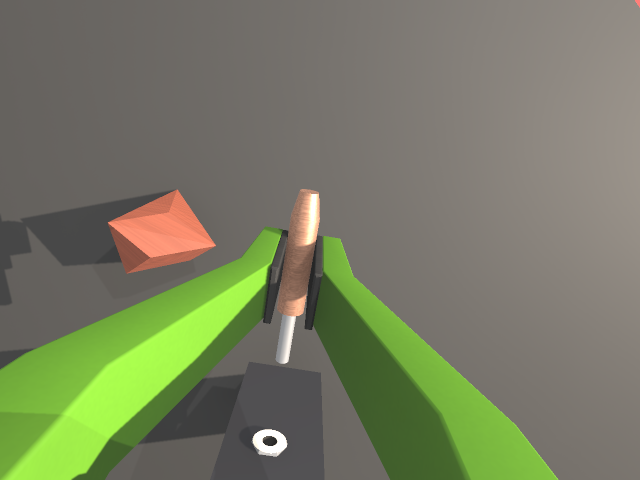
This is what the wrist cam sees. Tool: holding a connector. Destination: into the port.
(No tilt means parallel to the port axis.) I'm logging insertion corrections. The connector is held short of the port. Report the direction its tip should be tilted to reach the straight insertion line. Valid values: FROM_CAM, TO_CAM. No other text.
TO_CAM
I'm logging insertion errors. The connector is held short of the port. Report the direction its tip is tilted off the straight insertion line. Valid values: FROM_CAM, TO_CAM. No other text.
FROM_CAM
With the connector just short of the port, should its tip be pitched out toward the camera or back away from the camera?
Out toward the camera
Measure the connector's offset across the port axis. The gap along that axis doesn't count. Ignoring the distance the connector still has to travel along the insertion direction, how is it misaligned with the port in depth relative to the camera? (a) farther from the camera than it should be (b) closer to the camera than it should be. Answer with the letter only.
a
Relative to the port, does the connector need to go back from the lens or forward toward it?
Forward toward the lens, 2.4 mm.
